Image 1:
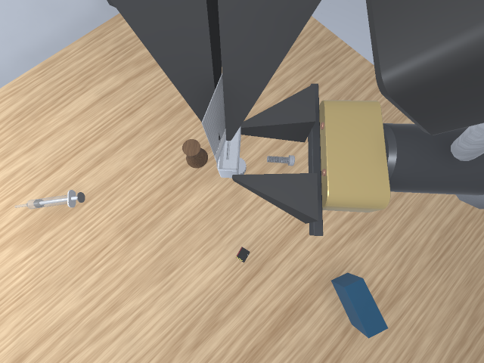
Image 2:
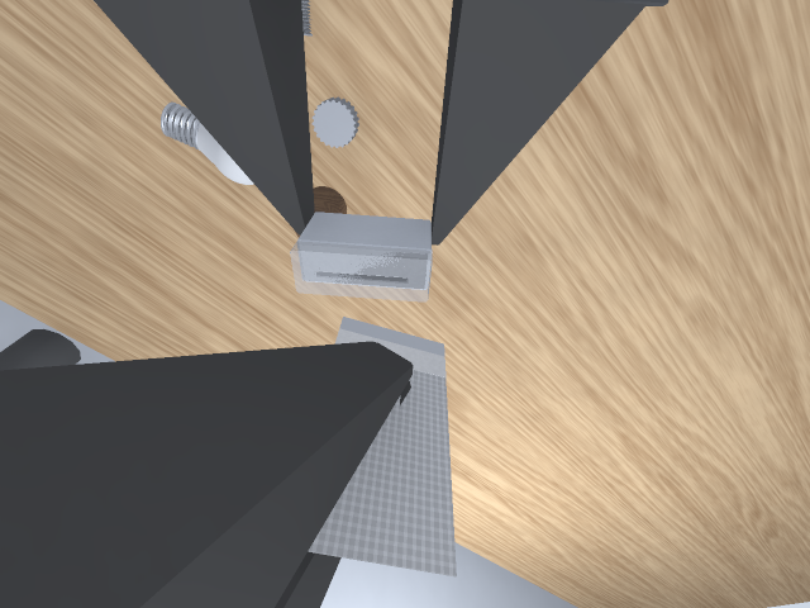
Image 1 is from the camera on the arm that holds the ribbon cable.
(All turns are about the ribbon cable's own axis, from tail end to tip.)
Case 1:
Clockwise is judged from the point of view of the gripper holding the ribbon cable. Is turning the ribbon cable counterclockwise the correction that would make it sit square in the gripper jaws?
Yes
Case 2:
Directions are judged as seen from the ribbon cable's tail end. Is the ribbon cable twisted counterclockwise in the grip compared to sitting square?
No
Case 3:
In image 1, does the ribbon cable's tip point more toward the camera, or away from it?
Away
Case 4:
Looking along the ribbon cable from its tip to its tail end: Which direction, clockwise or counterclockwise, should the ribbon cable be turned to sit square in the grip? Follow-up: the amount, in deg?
Clockwise, 15 degrees
